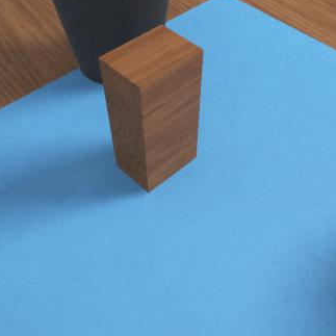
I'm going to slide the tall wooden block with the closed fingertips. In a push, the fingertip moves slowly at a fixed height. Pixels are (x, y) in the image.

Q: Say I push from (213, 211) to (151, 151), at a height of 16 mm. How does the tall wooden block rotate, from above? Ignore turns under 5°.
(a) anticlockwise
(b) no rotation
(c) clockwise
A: c
